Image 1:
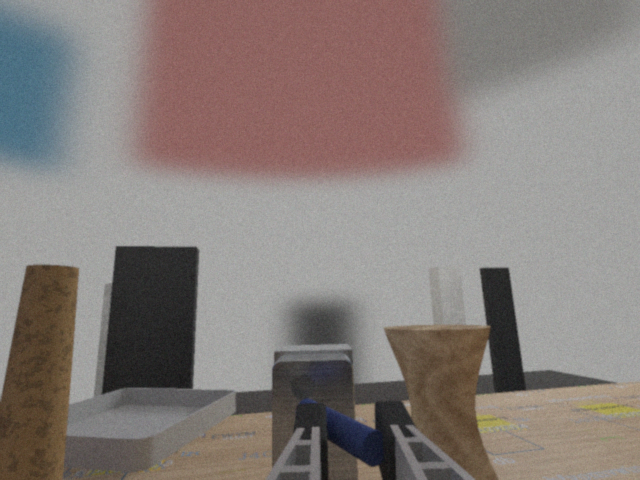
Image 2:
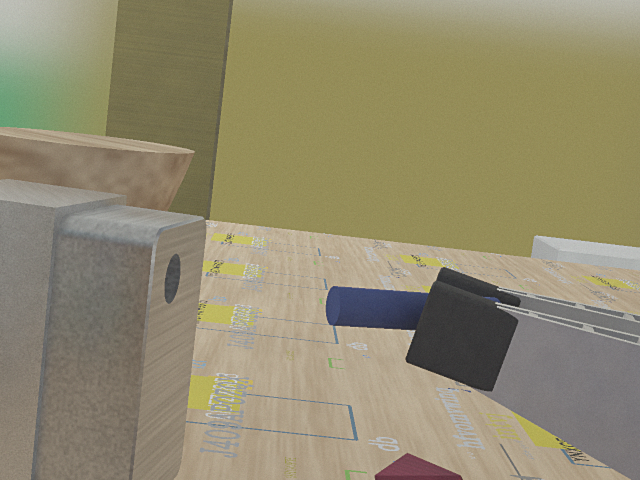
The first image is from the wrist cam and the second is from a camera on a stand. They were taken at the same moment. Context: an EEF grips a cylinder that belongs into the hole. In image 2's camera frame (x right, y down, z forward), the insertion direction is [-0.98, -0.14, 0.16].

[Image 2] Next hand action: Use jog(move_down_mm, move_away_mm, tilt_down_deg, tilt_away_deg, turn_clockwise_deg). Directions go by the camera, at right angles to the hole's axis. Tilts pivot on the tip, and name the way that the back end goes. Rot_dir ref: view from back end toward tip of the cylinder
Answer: jog(-0.5, -2.9, 4, -29, 0)

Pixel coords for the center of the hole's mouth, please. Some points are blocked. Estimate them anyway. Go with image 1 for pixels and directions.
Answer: x=302, y=386

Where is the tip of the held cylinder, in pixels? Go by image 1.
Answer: x=306, y=411

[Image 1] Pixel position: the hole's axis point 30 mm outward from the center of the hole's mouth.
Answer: x=297, y=407

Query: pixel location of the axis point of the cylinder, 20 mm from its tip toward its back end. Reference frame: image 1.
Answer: x=340, y=429

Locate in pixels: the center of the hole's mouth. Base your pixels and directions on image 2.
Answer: x=172, y=278

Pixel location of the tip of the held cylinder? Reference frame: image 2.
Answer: x=332, y=305

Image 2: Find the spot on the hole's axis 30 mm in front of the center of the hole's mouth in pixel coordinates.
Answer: x=325, y=301

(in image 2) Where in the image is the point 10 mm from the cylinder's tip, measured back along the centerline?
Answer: x=380, y=308

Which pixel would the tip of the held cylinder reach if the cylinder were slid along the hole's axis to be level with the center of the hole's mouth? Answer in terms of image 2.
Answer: x=176, y=282

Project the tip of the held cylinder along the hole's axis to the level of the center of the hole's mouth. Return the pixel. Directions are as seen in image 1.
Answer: x=309, y=389

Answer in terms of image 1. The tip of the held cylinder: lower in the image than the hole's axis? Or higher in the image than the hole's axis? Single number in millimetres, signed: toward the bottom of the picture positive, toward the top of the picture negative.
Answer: 1.0

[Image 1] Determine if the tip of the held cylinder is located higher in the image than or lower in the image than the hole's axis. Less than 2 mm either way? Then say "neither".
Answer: neither
